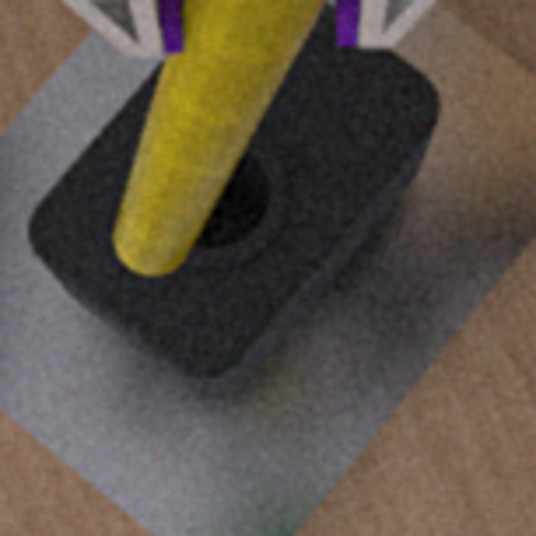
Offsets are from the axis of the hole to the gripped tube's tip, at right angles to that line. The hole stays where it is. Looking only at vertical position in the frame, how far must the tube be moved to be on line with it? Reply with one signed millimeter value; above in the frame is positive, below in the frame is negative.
+14.3 mm
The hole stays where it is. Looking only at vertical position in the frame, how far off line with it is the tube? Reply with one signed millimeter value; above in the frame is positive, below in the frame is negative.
-14.3 mm
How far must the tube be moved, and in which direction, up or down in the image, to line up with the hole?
14.3 mm up
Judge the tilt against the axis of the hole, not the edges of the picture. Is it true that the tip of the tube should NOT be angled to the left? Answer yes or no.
yes
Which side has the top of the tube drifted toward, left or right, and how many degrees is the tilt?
Right, 11.3°
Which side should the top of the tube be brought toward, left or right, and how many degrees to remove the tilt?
Left, 11.3°
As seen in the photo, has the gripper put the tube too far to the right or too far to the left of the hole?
It has put it too far to the left.
